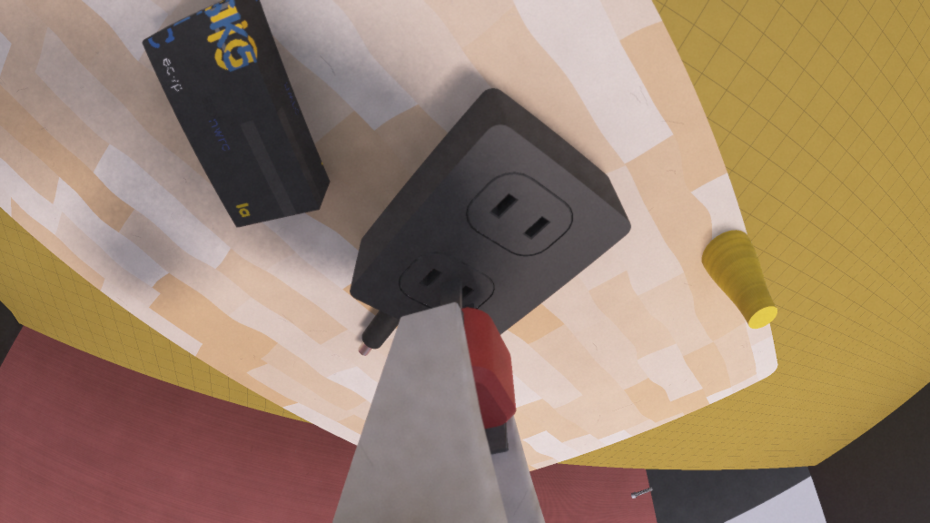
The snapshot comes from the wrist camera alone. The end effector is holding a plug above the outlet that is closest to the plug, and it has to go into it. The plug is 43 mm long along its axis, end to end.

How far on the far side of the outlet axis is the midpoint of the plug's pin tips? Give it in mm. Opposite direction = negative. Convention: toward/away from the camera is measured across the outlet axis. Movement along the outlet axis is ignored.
1.6
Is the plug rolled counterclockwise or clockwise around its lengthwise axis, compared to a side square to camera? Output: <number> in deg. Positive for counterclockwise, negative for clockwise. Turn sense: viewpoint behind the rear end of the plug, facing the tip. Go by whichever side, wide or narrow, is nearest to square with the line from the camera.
21
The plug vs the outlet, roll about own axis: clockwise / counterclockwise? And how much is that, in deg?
Clockwise, 31°
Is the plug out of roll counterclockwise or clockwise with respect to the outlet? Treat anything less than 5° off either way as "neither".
Clockwise
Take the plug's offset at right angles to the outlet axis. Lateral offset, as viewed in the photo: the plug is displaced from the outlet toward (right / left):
Right
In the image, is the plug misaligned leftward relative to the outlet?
No
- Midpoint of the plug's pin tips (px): (458, 293)
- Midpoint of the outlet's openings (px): (446, 286)
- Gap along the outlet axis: 1.6 mm
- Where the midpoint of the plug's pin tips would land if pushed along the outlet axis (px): (458, 290)
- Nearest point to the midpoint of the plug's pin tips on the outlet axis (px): (446, 290)
